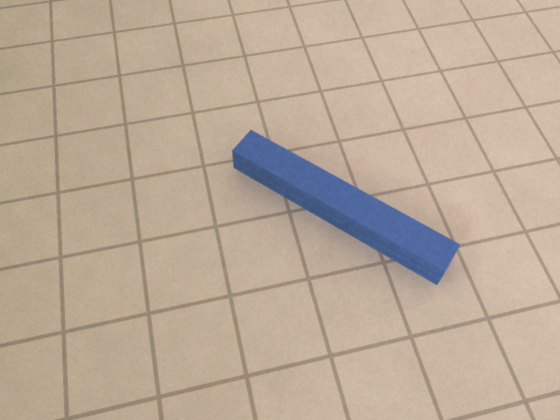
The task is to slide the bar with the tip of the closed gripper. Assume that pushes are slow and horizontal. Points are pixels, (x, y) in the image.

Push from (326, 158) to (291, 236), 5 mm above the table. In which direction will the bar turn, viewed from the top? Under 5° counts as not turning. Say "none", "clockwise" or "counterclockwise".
counterclockwise
